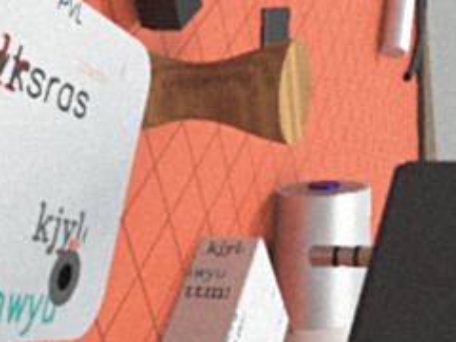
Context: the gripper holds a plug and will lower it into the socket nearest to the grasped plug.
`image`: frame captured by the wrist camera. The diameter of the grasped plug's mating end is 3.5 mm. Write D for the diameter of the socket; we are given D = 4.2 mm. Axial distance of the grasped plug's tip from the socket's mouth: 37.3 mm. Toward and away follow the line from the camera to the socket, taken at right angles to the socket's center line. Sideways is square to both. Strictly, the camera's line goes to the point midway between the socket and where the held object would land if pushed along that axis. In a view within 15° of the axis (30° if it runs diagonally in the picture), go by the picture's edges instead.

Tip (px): (310, 256)
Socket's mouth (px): (64, 276)
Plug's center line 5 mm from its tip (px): (339, 256)
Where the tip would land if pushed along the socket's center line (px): (94, 254)
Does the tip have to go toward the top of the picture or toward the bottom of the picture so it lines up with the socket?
Down
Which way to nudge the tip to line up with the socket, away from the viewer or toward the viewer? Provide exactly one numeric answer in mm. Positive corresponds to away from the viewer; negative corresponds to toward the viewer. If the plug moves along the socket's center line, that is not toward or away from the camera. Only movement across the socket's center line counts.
-8
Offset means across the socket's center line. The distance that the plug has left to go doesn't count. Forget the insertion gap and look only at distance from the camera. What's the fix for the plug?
Move it toward the camera.
